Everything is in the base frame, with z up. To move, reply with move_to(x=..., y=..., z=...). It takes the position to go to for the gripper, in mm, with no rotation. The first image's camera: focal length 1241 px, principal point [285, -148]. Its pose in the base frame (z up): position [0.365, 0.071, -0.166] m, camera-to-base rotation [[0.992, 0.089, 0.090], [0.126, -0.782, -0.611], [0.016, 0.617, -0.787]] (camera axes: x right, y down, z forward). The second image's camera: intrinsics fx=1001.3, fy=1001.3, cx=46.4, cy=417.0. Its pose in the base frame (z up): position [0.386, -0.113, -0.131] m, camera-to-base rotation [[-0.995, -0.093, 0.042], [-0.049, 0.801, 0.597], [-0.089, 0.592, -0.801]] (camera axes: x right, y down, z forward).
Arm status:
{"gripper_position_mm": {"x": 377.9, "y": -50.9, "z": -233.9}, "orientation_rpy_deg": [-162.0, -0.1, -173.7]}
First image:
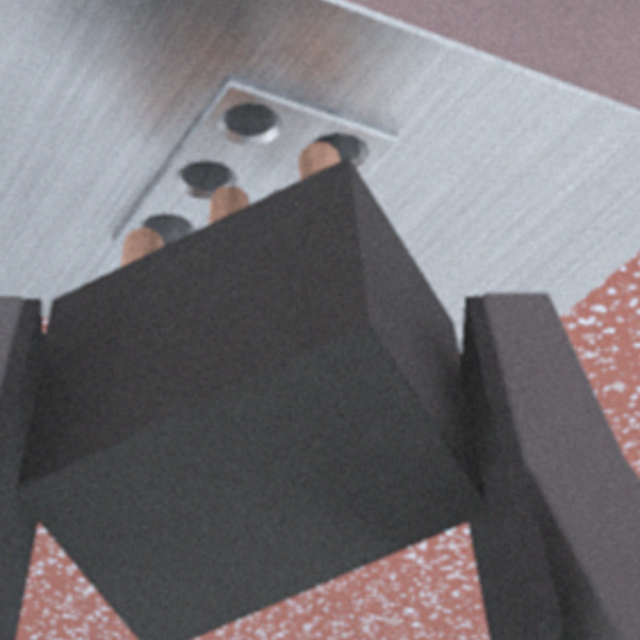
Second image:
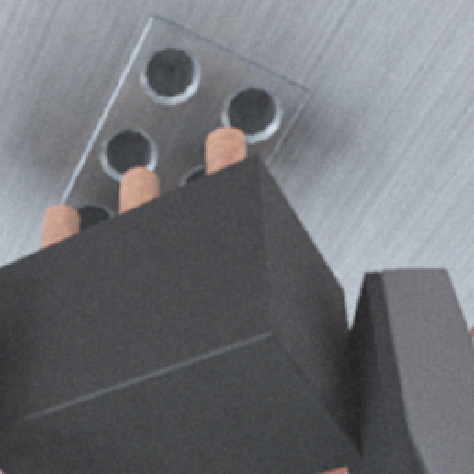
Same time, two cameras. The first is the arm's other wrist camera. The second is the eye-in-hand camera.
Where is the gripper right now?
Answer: {"x": 377.9, "y": -50.9, "z": -233.9}

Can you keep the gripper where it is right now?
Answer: move_to(x=377.9, y=-50.9, z=-233.9)
